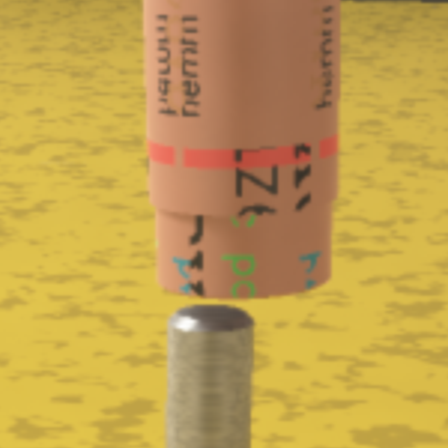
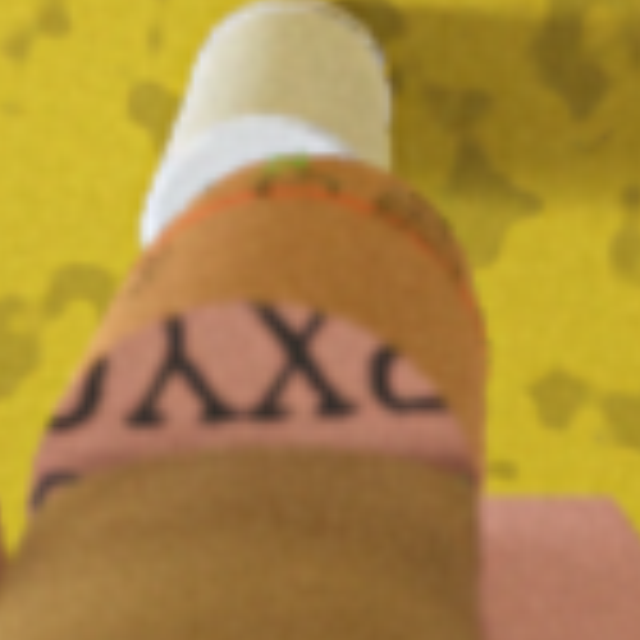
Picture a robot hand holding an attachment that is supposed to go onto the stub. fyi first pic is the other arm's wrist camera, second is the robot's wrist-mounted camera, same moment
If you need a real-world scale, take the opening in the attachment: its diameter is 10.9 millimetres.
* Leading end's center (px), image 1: (244, 279)
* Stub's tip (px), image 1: (211, 312)
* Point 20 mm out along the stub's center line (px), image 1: (216, 135)
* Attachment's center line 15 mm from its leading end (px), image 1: (243, 146)
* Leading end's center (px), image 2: (311, 315)
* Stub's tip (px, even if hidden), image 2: (253, 314)
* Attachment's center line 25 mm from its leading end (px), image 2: (280, 432)
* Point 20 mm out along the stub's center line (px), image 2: (238, 402)
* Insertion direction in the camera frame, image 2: [-0.04, -0.29, 0.96]
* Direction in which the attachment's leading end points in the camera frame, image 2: [0.00, -0.29, 0.96]
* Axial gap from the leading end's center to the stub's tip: 3.7 mm
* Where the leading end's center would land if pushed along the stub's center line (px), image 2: (312, 301)
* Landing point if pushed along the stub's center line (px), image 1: (243, 311)
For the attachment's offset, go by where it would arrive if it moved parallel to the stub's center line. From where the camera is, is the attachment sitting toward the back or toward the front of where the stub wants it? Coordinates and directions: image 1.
back
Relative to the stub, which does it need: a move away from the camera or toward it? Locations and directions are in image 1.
toward
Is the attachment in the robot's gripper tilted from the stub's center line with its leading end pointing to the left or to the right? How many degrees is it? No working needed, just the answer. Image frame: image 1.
2.4° right
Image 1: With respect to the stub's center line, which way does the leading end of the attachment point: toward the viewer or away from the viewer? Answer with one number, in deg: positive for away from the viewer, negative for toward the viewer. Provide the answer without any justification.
0.0
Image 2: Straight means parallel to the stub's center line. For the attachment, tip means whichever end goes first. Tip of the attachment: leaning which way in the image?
Right
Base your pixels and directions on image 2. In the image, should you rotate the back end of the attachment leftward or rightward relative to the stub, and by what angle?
Rightward, 2.4°
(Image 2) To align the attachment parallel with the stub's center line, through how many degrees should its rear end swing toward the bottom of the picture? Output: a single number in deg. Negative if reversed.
0.1
